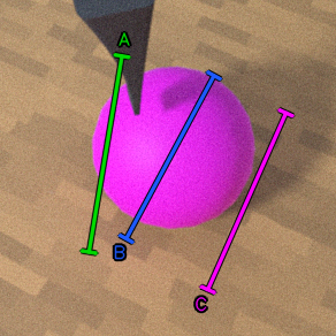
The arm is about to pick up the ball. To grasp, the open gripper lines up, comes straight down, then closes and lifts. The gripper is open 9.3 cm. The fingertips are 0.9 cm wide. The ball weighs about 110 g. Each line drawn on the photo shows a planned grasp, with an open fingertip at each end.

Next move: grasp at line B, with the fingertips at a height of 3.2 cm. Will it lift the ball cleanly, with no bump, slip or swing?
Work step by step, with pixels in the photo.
Open fingertips: (126, 238) and (214, 75)
Way in: clear.
The fingers overlap it by 4.0 cm from their tips.
Width at the pads: 7.1 cm
Once gripped, the pads press on it head-on.
Weight: about 110 g
Center of mass: (172, 147), 0.1 cm horizontally from the middle of where it's gripped
The pads can hold that.
Answer: Yes
